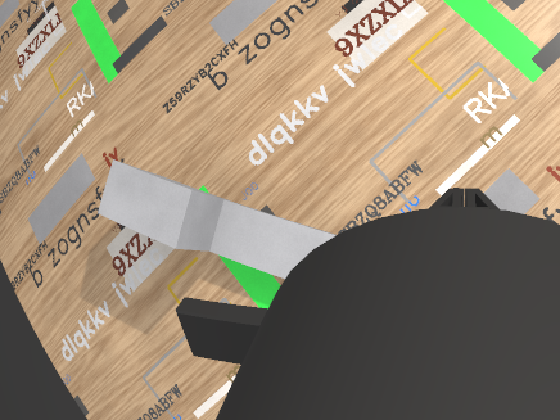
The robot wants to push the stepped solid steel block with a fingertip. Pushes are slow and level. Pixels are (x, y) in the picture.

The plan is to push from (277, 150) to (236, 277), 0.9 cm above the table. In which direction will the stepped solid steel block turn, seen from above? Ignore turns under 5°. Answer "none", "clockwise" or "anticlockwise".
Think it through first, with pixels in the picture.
In the picture, it goes mostly down.
The center of mass is at (204, 221). Projected to the push's height, it's at (213, 223).
The push's line passes right of the center of mass.
Pushing down, right of the center of mass, turns it clockwise.
Answer: clockwise
